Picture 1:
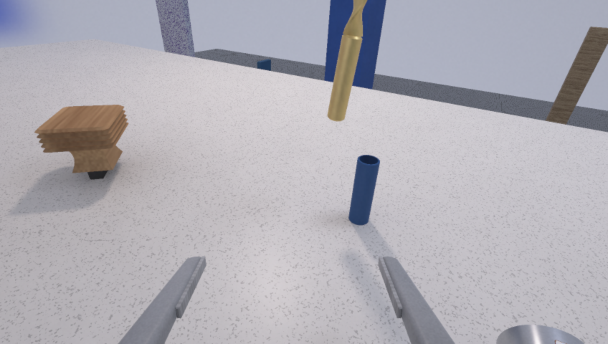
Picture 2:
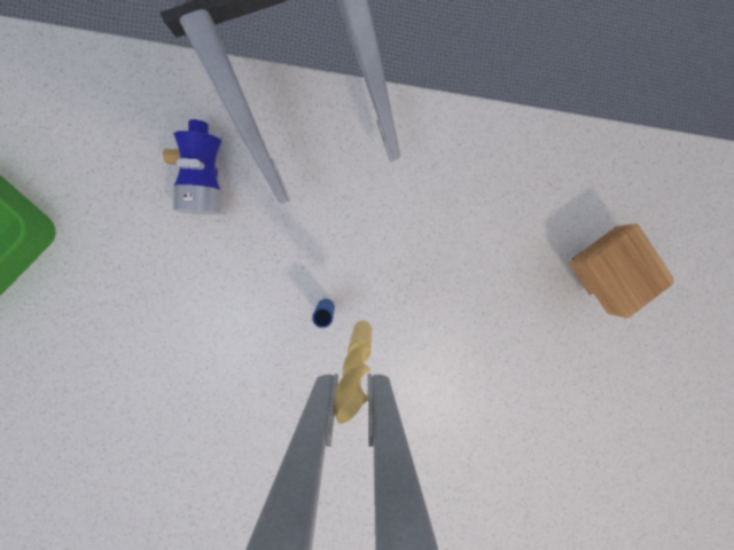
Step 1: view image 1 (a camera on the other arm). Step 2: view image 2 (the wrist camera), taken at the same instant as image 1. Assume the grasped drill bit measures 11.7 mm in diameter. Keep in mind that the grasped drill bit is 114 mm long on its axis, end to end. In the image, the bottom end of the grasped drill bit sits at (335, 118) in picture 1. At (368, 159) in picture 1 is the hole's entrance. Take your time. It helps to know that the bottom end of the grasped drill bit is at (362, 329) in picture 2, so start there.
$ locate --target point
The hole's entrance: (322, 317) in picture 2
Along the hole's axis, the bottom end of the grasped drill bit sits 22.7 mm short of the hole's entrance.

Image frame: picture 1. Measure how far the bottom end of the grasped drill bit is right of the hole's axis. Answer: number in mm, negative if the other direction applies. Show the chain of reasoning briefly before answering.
Leading end at (335, 118), hole at (368, 159)
Gap along the axis ≈ 22.7 mm
Pushed straight in, it lands at (332, 149)
Its miss has a component of 37.4 px left
Scale that way ≈ 1.48 px/mm
Offset = 37.4 / 1.48 = 25.3 mm
=> -25.3
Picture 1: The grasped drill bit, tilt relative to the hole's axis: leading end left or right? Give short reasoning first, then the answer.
Leading end at (335, 118)
50 mm back along its center line: (352, 37)
If it were straight, that would be at (343, 36)
The difference has a component of 8.4 px right
At about 1.74 px/mm, that's 8.4 / 1.74 = 4.8 mm
Its tail end leans asin(4.8 / 50) = 6° that way, so its leading end points left
=> left
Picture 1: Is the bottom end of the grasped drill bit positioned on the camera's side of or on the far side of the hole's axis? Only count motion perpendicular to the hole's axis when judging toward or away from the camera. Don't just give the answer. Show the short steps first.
Leading end at (335, 118), hole at (368, 159)
Gap along the axis ≈ 22.7 mm
Pushed straight in, it lands at (332, 149)
Its miss has a component of 5.7 px away from the camera
Scale that way ≈ 0.66 px/mm
Offset = 5.7 / 0.66 = 8.6 mm
=> far side
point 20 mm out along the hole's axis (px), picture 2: (320, 323)
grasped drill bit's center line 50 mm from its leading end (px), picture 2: (359, 351)
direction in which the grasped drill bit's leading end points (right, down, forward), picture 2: [0.02, -0.07, 1.00]
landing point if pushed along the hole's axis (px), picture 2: (360, 322)
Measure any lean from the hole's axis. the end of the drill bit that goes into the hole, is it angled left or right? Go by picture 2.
right
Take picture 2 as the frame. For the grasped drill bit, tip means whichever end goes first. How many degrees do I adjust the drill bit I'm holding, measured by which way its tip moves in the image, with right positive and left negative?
-5°
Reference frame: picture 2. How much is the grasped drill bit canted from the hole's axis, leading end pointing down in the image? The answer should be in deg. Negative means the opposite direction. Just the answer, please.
-1
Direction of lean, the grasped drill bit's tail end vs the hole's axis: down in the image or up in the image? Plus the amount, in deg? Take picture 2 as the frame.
down, 1°
